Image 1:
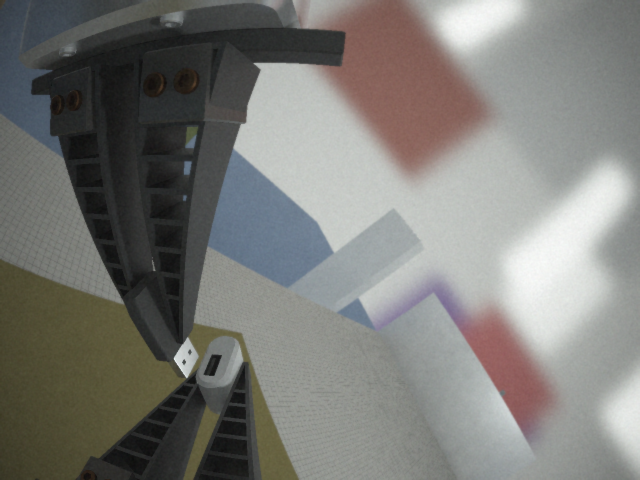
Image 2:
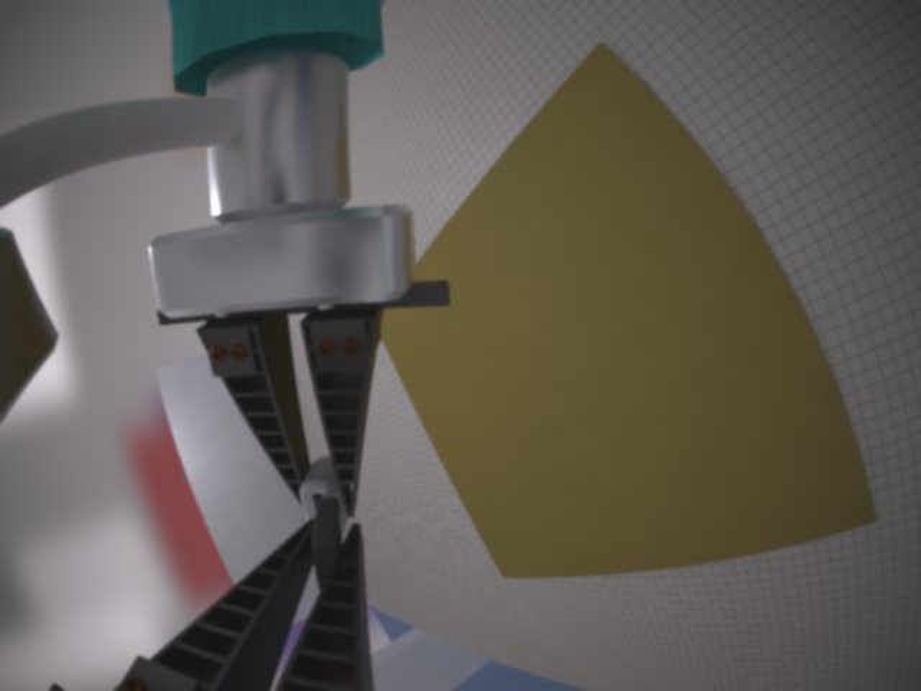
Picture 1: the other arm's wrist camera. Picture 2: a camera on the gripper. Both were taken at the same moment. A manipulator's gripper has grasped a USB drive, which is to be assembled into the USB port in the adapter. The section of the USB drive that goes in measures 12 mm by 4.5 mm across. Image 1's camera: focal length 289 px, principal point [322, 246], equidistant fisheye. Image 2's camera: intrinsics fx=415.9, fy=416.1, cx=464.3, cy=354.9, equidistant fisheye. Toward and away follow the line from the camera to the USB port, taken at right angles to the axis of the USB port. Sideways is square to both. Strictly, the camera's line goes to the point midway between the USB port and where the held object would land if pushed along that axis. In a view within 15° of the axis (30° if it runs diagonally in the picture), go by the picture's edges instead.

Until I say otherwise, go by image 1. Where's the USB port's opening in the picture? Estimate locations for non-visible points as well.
[212, 364]
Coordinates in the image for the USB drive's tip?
[188, 366]
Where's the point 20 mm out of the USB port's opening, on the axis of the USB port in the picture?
[201, 327]
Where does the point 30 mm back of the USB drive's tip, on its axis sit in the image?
[152, 305]
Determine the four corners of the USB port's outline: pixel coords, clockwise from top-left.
[211, 354], [222, 355], [214, 376], [203, 375]
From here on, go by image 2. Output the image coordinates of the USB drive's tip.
[331, 499]
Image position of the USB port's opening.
[320, 507]
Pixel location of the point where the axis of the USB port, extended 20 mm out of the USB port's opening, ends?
[308, 540]
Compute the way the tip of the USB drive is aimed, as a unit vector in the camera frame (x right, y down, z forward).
[-0.23, -0.22, 0.95]
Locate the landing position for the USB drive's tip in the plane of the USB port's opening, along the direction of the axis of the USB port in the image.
[334, 492]
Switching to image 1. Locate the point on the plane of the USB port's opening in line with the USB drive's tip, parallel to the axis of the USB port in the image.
[192, 375]
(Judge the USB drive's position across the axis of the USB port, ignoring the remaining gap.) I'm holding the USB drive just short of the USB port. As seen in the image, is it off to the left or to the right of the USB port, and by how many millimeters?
To the left, 9.6 mm
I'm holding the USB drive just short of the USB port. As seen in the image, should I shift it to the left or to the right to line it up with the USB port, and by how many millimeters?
To the right, 9.6 mm
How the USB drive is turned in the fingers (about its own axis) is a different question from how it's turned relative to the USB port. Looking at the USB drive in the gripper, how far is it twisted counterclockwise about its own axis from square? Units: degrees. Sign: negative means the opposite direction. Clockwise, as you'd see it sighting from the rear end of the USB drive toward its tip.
-3
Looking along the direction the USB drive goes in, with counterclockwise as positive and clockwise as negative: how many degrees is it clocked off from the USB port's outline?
-6°
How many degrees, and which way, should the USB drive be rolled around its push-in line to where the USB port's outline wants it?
6° counterclockwise.
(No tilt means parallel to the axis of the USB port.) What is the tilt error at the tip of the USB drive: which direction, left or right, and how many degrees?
Right, 9°
